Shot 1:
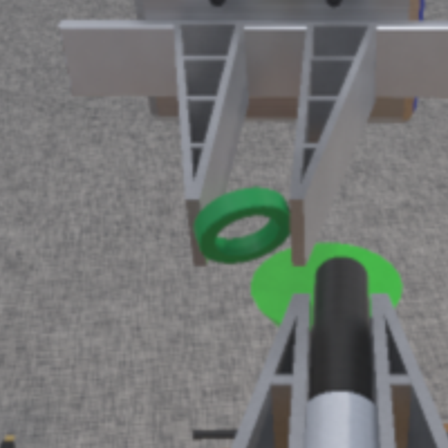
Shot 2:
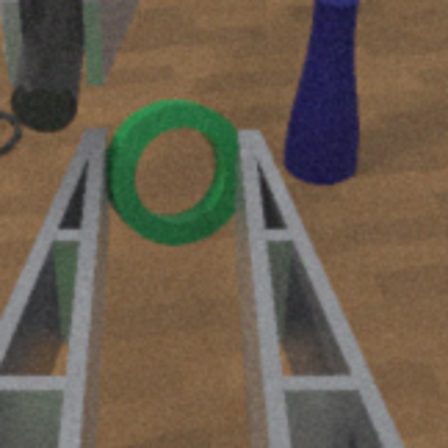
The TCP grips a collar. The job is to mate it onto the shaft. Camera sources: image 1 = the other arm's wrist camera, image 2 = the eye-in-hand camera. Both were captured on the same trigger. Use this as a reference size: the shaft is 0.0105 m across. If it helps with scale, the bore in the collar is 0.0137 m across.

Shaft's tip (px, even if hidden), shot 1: (341, 275)
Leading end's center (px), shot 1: (247, 236)
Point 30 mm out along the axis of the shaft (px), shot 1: (342, 198)
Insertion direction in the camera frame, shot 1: [-0.01, 0.62, -0.78]
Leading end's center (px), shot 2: (170, 168)
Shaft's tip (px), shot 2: (43, 110)
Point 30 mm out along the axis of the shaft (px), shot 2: (22, 239)
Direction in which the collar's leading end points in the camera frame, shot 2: [-0.34, -0.21, 0.92]
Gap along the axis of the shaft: 14.3 mm
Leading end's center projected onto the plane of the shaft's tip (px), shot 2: (170, 112)
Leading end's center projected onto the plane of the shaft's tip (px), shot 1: (240, 275)
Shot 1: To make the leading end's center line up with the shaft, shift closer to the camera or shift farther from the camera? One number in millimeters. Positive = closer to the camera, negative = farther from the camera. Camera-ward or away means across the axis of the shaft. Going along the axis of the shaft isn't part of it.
2.4
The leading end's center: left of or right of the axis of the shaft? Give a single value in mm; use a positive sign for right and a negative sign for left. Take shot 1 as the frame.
-19.7
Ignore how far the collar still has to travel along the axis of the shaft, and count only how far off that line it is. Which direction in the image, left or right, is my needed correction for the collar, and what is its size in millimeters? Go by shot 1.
Right, 19.7 mm
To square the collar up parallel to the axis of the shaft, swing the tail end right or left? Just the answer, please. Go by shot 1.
Right
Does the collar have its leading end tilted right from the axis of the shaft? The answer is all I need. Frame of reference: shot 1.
Yes
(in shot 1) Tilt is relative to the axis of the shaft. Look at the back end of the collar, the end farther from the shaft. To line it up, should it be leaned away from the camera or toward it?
Away
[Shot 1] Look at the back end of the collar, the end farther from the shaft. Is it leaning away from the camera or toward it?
Toward it
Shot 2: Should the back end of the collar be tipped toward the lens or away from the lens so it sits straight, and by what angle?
Away from the lens, 27°
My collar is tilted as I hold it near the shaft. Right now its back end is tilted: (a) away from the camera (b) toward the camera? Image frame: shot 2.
b
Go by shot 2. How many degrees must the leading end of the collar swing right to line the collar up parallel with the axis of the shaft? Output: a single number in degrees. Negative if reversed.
17
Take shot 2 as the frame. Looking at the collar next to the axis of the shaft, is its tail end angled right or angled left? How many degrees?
17° right
